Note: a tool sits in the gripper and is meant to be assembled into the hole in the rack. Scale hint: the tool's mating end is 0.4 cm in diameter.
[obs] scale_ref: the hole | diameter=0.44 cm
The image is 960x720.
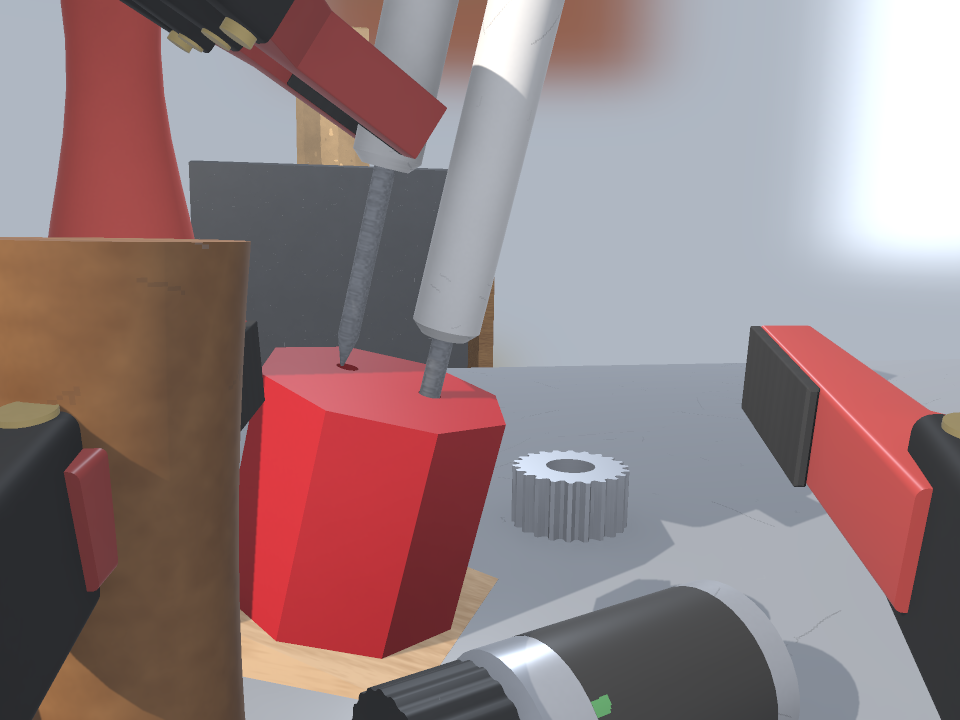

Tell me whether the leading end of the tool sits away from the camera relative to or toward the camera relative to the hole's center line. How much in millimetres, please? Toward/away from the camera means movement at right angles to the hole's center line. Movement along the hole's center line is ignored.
0 mm
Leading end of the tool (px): x=341, y=365
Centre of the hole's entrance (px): x=347, y=366
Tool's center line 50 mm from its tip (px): x=399, y=101
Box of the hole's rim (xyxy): [336, 363, 358, 370]
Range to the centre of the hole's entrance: 15.8 cm
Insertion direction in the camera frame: [-0.24, 0.94, 0.22]
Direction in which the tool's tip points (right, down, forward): [-0.24, 0.94, 0.22]

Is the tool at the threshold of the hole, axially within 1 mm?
Yes
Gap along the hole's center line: 0 mm
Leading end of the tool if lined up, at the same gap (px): x=347, y=366
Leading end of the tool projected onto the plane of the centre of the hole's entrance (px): x=341, y=366
